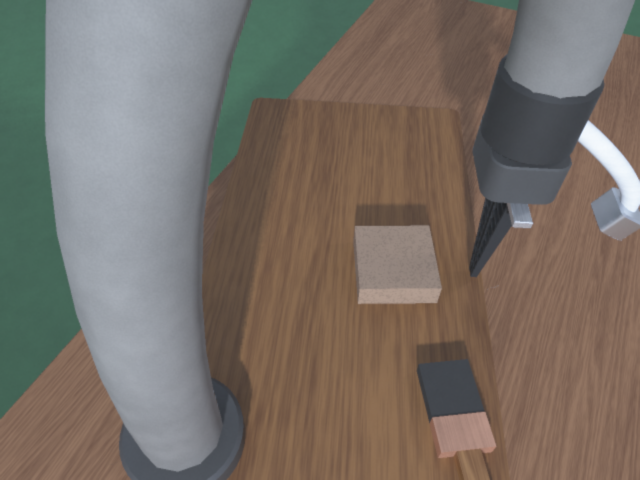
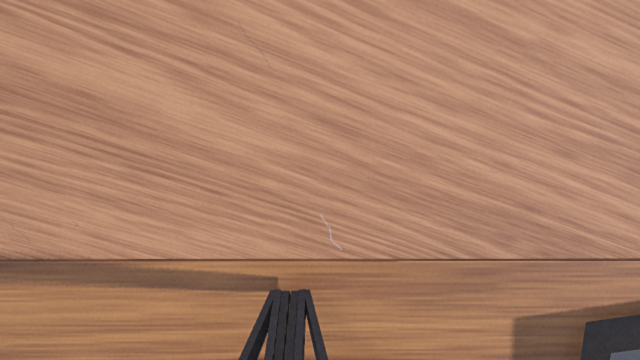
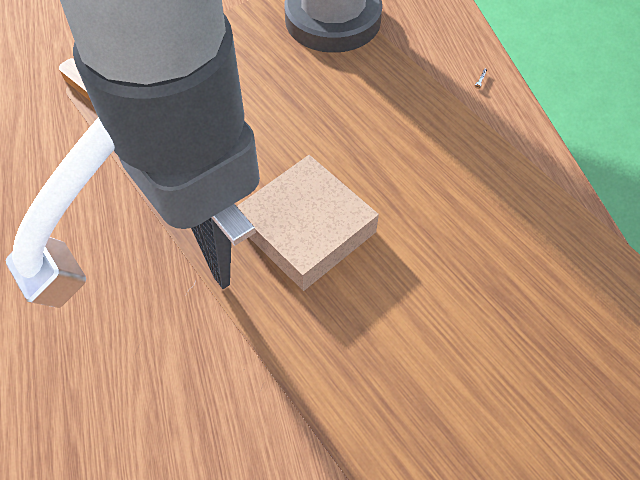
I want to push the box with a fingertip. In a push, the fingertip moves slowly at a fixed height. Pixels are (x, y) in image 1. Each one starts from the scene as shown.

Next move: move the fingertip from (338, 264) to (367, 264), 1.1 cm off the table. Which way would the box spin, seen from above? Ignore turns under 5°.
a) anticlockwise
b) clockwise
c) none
c

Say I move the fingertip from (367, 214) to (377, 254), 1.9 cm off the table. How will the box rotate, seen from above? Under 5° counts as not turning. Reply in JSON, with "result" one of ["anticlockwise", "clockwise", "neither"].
{"result": "anticlockwise"}

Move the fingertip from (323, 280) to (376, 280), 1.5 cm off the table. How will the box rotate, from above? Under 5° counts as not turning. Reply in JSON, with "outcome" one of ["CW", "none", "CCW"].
{"outcome": "CCW"}

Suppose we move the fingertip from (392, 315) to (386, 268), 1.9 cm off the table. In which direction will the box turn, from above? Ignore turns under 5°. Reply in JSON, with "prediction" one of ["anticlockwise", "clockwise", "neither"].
{"prediction": "clockwise"}

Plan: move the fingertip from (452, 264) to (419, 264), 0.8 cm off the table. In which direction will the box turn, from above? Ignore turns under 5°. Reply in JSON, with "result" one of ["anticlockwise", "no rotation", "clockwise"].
{"result": "no rotation"}

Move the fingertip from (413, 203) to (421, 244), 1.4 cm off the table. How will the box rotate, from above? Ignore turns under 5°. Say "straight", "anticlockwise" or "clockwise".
clockwise

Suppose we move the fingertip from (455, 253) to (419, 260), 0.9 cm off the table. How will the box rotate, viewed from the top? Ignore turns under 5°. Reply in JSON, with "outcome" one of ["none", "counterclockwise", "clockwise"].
{"outcome": "none"}

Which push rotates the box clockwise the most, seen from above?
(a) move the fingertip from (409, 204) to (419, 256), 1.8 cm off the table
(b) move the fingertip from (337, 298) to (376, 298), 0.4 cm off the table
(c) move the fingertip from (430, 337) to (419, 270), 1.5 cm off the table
(a)
